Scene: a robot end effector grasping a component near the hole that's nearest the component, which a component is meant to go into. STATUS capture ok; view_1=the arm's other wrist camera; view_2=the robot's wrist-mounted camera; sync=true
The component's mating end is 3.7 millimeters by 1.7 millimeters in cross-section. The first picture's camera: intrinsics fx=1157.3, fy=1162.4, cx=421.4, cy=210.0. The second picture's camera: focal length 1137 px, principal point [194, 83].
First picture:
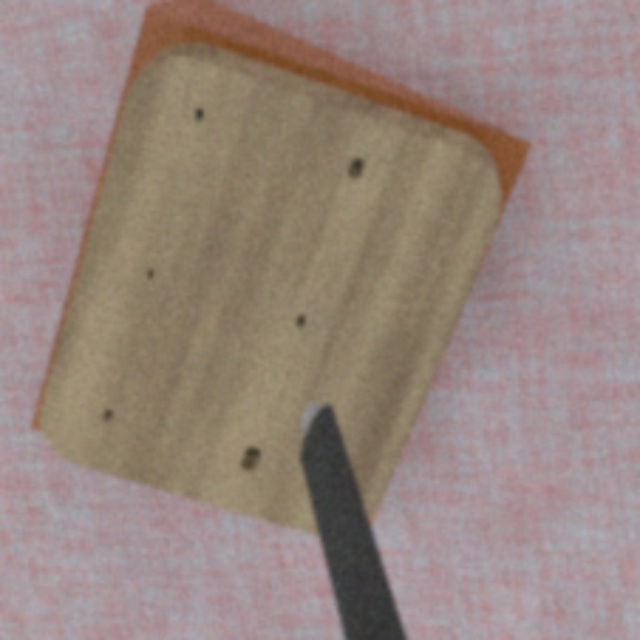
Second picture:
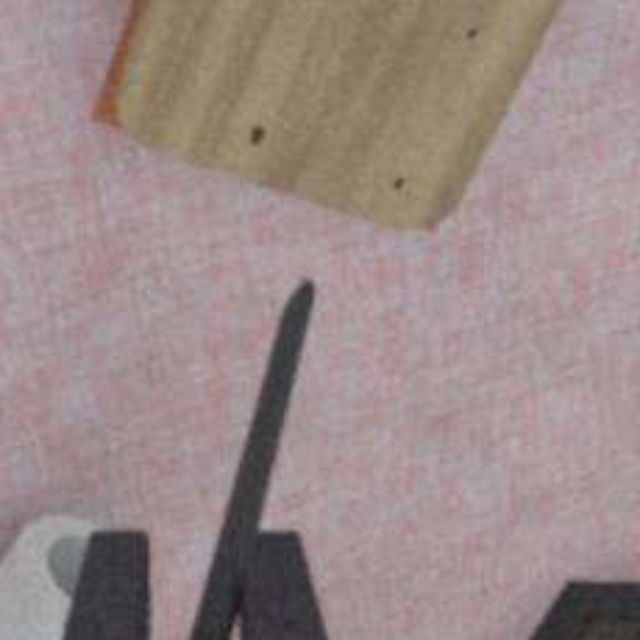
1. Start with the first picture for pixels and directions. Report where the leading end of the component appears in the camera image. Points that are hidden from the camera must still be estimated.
[310, 414]
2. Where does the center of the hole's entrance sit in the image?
[356, 169]
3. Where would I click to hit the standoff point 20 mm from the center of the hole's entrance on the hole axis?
[349, 213]
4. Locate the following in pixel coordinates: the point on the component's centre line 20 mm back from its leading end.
[336, 505]
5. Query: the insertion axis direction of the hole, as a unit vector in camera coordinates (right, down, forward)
[0.00, -0.38, 0.92]
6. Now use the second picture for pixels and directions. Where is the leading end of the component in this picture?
[303, 284]
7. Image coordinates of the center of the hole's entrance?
[257, 136]
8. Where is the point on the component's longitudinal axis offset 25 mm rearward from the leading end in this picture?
[270, 410]
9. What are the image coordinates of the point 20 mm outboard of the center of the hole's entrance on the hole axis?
[263, 186]
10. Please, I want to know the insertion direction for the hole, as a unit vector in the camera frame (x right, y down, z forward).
[0.00, -0.38, 0.92]
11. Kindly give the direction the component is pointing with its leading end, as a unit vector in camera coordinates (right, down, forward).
[0.23, -0.39, 0.89]
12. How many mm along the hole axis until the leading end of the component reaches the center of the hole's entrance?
64.4 mm
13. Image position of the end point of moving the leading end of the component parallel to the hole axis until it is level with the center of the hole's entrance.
[272, 91]
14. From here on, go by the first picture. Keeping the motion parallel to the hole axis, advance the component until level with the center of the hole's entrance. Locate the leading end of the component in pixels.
[342, 216]
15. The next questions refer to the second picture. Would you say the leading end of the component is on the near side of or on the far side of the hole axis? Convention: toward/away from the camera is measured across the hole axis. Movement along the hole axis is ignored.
near side
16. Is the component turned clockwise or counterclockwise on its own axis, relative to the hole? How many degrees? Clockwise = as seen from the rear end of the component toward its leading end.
Unclear from this view: somewhere between 7° clockwise and 27° counterclockwise. I'd look again from closer, or from another side.
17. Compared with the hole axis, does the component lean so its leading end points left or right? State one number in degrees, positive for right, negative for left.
13
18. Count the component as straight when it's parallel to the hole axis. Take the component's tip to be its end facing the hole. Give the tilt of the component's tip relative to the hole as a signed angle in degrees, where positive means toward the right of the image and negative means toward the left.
+13°
